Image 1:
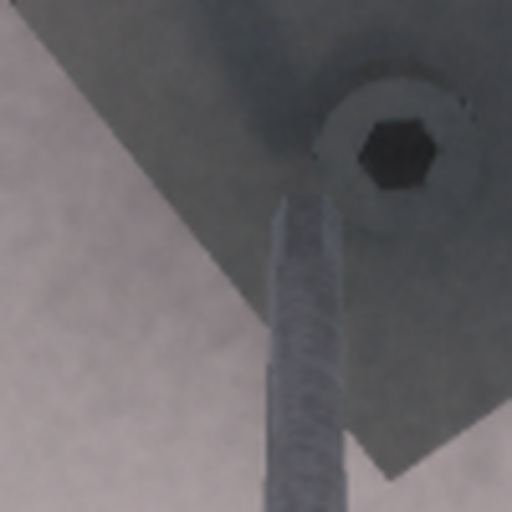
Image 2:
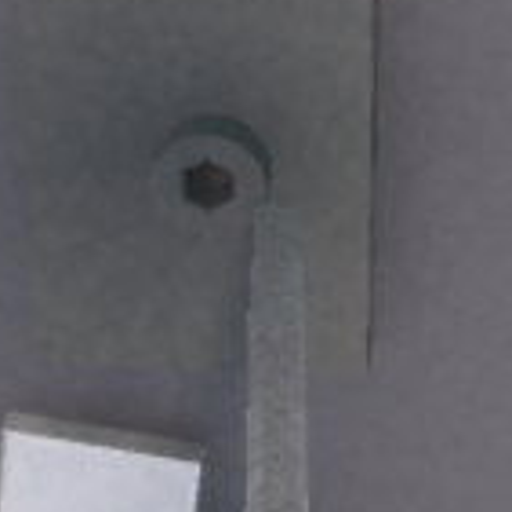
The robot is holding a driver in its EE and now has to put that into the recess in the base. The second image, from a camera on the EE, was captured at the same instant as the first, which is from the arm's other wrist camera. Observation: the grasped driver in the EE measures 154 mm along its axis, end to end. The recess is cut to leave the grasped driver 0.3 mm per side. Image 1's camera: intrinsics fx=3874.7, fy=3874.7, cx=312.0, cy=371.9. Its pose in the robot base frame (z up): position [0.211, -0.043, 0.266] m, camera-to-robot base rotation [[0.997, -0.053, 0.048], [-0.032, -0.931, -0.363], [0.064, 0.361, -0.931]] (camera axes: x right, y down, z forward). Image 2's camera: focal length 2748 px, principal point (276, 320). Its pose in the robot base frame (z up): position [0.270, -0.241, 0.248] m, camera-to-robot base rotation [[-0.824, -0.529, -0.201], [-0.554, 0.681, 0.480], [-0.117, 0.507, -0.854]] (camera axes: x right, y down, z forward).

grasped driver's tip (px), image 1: (306, 218)
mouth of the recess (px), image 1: (398, 157)
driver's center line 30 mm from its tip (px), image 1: (306, 438)
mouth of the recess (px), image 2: (208, 187)
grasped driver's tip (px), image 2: (276, 220)
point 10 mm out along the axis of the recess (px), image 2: (192, 239)
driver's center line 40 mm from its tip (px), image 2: (276, 439)
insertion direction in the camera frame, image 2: [0.12, -0.51, 0.85]
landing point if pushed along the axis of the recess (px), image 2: (281, 203)
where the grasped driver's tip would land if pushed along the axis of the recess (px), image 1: (303, 202)

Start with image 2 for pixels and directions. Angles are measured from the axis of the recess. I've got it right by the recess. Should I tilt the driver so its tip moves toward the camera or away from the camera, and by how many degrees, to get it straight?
Tip toward the camera, 5°

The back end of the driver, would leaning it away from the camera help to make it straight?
Yes

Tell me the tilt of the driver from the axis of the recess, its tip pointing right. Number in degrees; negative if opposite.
-6

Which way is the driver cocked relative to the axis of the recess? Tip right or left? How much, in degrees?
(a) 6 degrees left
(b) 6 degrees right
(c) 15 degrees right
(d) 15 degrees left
a

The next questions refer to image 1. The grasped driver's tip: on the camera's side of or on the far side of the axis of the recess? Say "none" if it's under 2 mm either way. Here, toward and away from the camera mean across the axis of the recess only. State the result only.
none

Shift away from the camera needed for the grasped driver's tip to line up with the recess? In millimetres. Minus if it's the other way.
-2
